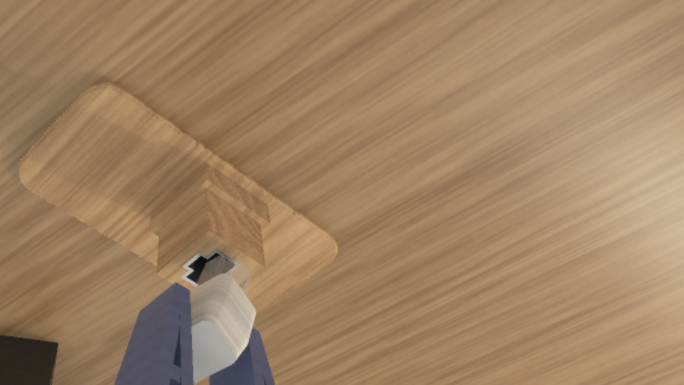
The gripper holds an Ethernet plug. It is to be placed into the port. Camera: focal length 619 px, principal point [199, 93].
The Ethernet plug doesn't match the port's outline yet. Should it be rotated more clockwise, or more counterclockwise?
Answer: It should be rotated more counterclockwise.

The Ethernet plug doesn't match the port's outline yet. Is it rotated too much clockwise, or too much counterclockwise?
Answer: It's rotated too much clockwise.

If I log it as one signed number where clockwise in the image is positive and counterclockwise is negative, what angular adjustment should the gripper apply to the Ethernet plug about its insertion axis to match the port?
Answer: -10.0°

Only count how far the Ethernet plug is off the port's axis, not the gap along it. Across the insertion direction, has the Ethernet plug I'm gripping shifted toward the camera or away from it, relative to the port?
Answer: It has shifted toward the camera.

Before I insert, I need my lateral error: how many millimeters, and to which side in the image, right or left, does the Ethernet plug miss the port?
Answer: 4.1 mm, right

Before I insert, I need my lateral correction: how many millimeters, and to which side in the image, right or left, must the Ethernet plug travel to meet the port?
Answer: 4.1 mm, left

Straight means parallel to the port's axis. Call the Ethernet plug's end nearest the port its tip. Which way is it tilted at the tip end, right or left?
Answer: right

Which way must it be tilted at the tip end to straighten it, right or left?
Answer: left

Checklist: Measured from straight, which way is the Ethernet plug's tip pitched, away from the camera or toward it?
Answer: The tip is pitched 19.5° away from the camera.

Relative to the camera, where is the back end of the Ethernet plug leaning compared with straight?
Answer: Toward the camera
